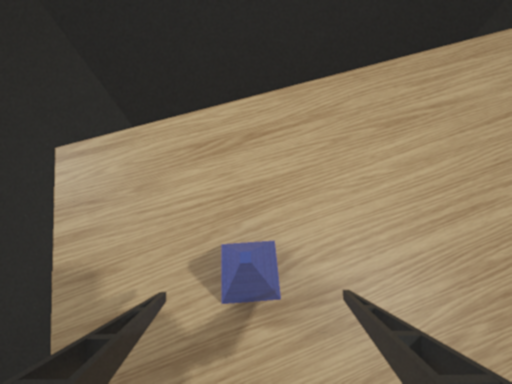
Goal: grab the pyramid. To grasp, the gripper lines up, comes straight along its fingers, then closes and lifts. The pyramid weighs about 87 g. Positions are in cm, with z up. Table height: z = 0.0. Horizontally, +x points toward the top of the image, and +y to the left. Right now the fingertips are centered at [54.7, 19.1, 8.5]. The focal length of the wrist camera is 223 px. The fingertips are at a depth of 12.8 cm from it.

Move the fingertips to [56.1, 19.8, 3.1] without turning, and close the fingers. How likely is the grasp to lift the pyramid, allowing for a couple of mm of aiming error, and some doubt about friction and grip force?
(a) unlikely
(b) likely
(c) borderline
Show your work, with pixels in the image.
Open fingertips: [184, 276] and [307, 275]
Their height above the table: 3.1 cm
Way in: clear.
The fingers overlap it by 2.1 cm from their tips.
Width at the pads: 3.7 cm
Once gripped, the pads press on it about 15° from head-on.
Weight: about 87 g
Center of mass: [248, 267]
The pads can hold that.
Answer: b

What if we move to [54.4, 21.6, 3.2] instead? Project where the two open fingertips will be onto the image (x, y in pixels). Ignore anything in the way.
[158, 299] and [287, 298]

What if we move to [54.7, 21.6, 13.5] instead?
[50, 298] and [323, 295]

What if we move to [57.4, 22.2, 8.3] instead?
[124, 249] and [284, 247]
